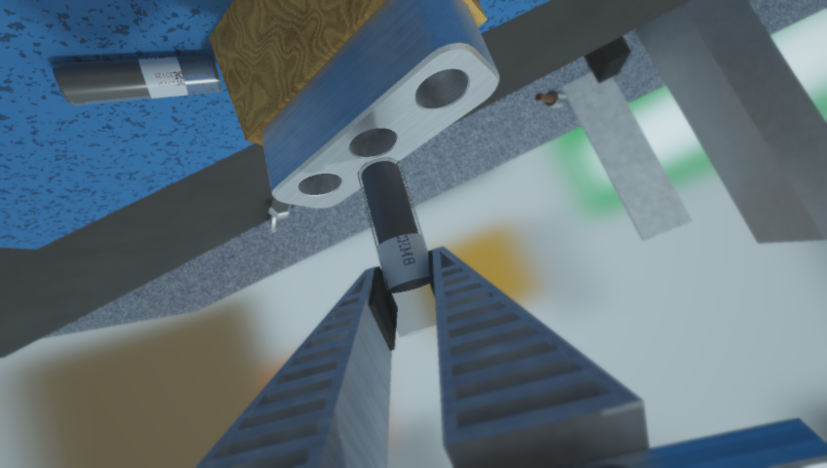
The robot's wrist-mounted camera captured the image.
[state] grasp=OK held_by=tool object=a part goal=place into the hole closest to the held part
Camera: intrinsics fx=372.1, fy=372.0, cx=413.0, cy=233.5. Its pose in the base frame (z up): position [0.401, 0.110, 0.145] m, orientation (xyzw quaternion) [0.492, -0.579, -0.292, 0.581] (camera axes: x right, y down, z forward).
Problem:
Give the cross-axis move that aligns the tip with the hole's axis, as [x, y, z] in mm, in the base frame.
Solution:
[-0.3, -0.8, 0.1]
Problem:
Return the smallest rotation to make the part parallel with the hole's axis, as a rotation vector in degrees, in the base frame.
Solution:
[0, 0, 0]
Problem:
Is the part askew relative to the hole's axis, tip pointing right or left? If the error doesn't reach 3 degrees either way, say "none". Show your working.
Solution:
Tip at (378, 168)
50 mm back along its center line: (416, 302)
If it were straight, that would be at (417, 301)
The difference has a component of 0.8 px left
At about 3.12 px/mm, that's 0.8 / 3.12 = 0.3 mm
Its tail end leans asin(0.3 / 50) = 0° that way
Answer: none
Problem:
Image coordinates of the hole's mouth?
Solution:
(373, 144)
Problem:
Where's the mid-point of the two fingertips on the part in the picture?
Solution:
(412, 279)
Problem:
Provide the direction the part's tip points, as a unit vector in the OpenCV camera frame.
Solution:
[-0.27, -0.91, 0.31]
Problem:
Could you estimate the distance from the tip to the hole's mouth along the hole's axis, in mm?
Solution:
10.6 mm
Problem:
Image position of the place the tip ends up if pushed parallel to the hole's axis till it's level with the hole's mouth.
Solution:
(371, 144)
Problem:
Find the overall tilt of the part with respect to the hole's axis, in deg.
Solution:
0 degrees
